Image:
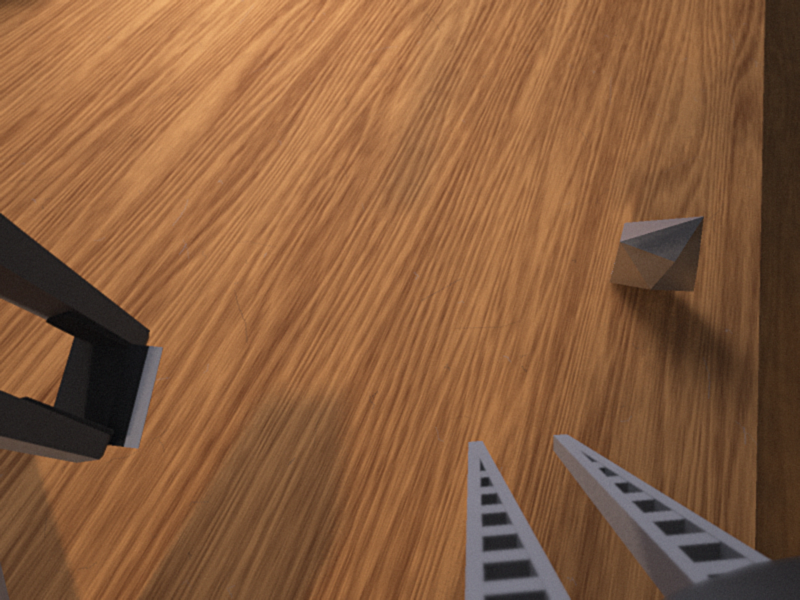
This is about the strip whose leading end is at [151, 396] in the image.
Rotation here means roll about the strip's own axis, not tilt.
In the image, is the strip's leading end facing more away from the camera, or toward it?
Toward
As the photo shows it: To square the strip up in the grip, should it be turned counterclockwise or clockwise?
Clockwise
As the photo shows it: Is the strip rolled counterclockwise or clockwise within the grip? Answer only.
Counterclockwise
